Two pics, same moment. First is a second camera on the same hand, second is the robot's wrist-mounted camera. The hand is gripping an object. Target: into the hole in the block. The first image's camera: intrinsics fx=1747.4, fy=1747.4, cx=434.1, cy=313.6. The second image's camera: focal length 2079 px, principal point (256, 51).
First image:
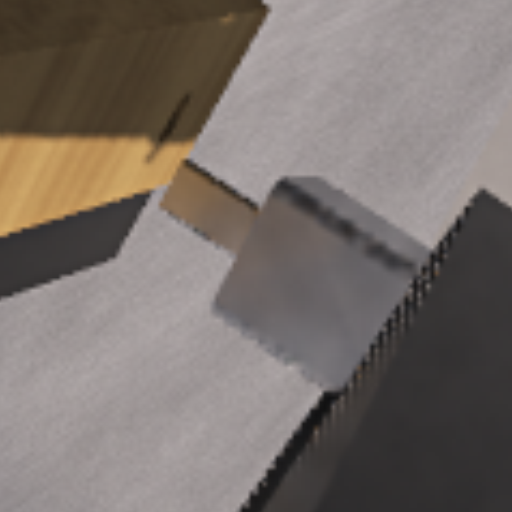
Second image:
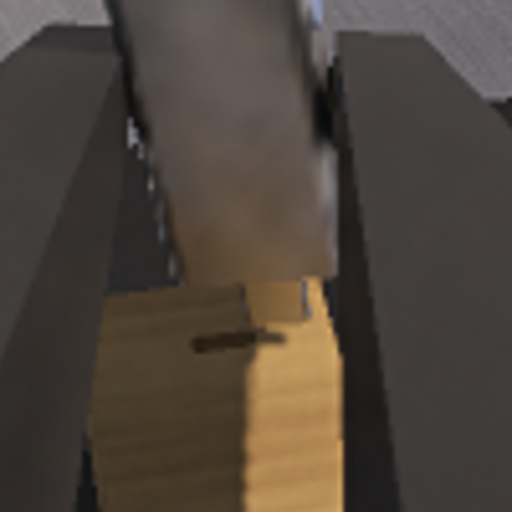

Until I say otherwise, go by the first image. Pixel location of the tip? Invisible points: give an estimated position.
(173, 183)

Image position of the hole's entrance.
(175, 118)

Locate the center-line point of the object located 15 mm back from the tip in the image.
(313, 275)

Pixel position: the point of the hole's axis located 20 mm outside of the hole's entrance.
(347, 268)

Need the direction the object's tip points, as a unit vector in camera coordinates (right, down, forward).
[-0.81, -0.53, 0.26]

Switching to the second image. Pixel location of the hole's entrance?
(223, 341)

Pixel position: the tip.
(279, 318)

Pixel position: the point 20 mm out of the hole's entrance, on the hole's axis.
(222, 161)

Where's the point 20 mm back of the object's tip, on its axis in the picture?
(242, 140)

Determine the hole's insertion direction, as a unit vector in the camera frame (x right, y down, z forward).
[-0.01, 0.73, 0.68]

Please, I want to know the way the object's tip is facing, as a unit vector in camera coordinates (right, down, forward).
[0.14, 0.71, 0.69]

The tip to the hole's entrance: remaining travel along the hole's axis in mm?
3.4 mm

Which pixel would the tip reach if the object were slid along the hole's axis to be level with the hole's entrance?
(279, 347)

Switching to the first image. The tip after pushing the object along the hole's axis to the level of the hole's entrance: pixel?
(144, 158)

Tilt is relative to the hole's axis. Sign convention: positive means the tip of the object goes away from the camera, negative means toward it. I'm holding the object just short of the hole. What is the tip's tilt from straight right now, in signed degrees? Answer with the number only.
4.0

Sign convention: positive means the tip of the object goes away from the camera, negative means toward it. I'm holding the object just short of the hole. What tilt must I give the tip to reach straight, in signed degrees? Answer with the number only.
-4.0

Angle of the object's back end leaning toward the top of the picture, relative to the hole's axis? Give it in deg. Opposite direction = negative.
7.3

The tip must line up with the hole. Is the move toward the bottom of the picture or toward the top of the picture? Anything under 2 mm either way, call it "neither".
up

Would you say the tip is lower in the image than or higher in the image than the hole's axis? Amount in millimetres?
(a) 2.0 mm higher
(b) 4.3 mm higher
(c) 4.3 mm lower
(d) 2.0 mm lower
c

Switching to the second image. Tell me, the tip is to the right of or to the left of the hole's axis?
right

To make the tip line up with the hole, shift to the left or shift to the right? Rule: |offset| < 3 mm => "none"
left

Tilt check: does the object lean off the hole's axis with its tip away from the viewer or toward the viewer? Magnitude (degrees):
1.4° away
